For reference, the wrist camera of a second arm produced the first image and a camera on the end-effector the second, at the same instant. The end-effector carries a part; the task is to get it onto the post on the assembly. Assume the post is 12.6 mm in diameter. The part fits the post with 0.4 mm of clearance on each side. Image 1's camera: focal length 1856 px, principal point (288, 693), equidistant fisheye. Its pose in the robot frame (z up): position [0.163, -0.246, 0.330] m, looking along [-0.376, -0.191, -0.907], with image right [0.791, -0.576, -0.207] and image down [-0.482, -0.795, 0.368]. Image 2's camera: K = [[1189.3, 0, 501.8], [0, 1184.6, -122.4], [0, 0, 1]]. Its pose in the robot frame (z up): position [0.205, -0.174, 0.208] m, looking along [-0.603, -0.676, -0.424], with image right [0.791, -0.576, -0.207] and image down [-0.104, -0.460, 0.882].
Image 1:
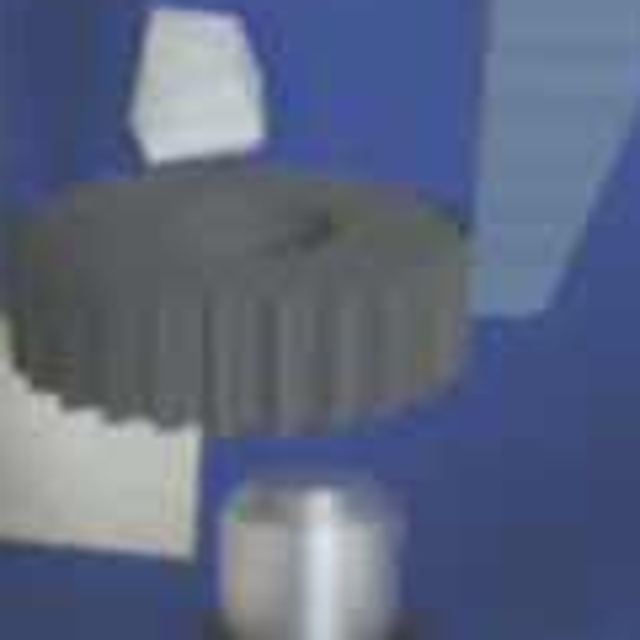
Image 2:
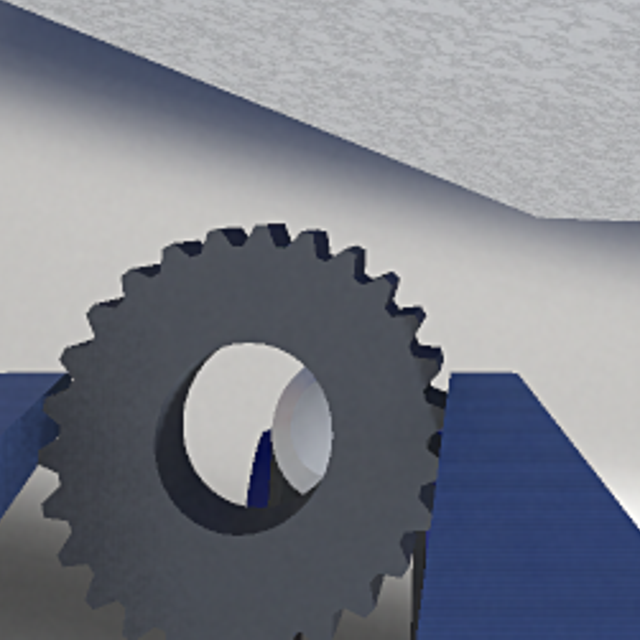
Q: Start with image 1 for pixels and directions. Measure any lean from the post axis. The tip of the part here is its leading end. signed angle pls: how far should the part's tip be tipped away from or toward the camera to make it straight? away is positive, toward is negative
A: -13.8°
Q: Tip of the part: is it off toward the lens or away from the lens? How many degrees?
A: Away from the lens, 13.8°
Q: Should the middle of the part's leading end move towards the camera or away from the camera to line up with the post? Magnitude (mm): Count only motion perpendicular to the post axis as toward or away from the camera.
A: away, 0.2 mm
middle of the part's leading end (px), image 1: (237, 344)
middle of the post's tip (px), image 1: (310, 478)
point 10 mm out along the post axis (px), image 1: (311, 335)
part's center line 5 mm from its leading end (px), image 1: (237, 275)
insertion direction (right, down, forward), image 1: [0.00, 0.95, 0.32]
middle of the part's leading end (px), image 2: (264, 418)
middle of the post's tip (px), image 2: (338, 424)
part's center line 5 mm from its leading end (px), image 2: (252, 429)
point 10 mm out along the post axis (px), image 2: (324, 413)
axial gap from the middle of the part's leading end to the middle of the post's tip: 9.4 mm
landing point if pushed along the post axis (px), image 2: (282, 427)
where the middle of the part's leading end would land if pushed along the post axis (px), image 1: (238, 479)
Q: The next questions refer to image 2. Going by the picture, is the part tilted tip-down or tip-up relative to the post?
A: tip-up
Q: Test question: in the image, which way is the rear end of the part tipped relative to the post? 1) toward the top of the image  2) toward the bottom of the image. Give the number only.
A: 2
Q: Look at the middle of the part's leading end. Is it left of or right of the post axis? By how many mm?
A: left, 5.0 mm
